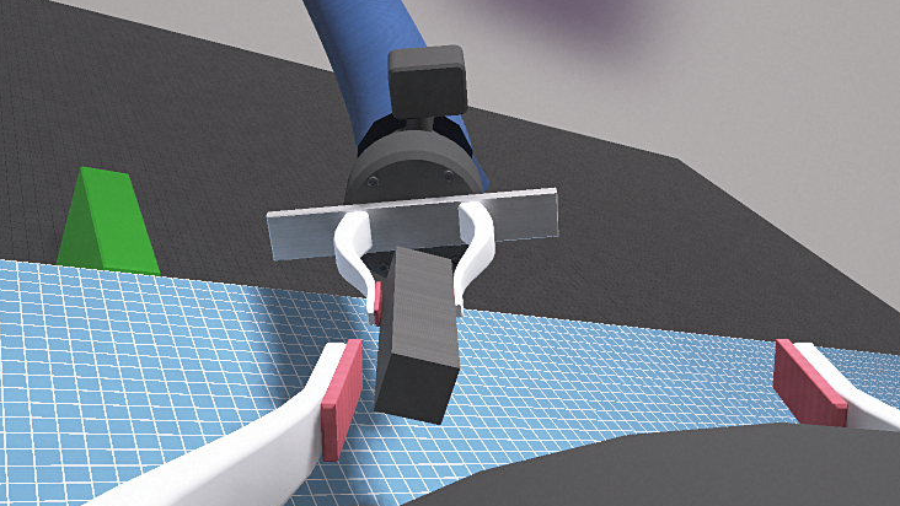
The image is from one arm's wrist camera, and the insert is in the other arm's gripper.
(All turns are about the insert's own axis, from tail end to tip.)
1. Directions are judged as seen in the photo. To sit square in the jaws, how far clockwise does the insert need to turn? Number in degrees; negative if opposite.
-21
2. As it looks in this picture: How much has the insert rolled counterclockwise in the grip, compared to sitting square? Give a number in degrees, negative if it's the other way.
-21
